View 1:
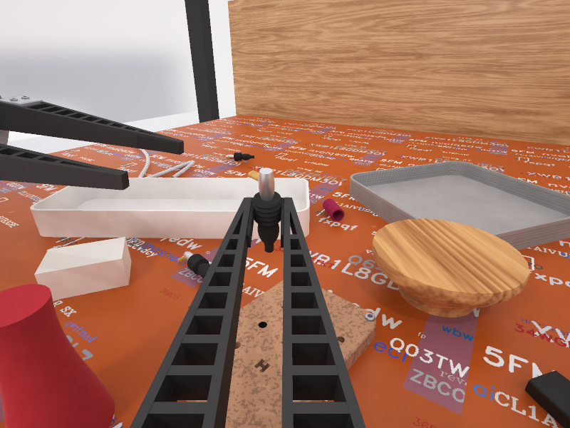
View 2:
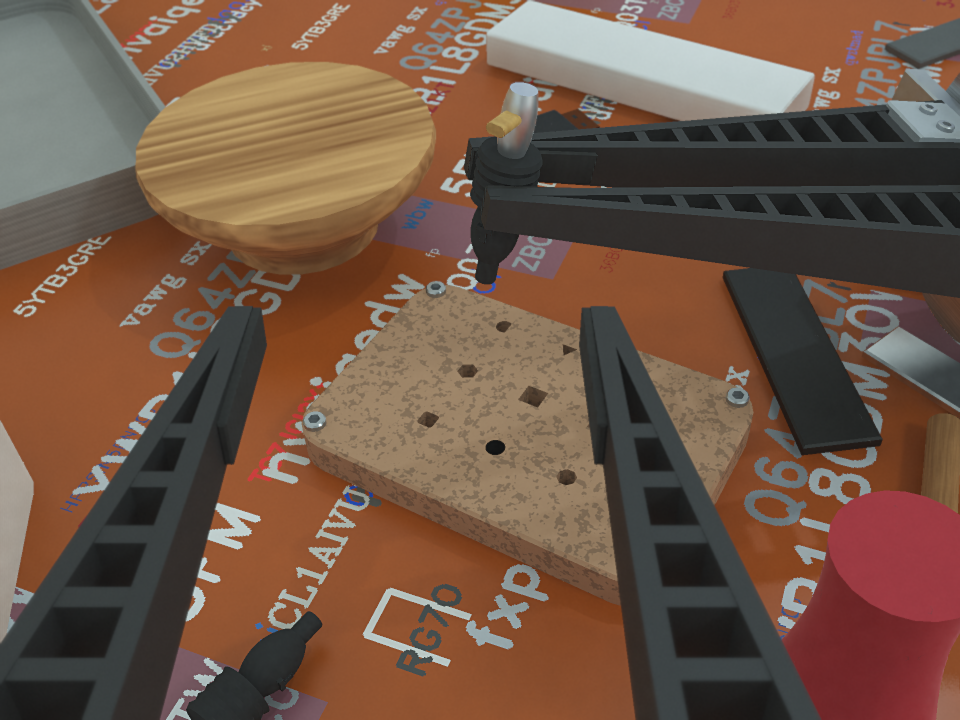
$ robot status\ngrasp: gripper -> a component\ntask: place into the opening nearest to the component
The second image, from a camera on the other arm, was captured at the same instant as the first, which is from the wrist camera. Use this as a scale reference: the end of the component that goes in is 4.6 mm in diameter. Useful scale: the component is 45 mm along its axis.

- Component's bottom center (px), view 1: (269, 249)
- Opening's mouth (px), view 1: (262, 324)
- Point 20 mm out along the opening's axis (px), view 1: (261, 296)
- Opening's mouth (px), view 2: (495, 447)
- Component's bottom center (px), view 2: (485, 278)
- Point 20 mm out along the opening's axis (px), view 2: (492, 391)
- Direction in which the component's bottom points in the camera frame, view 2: [-0.16, 0.74, 0.65]
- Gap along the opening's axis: 49.5 mm
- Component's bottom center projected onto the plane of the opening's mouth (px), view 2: (492, 431)
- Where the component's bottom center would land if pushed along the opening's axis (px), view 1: (272, 325)

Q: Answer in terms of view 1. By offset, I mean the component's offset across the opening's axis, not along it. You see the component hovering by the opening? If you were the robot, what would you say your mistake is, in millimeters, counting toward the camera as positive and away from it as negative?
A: +0.9 mm

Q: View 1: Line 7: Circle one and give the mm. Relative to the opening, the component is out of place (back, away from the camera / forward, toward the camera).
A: Forward, toward the camera, 0.9 mm

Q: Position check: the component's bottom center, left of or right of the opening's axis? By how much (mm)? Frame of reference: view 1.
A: Right, 5.4 mm

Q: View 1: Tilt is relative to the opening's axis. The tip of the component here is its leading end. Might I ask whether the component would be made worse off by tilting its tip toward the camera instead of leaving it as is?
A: No
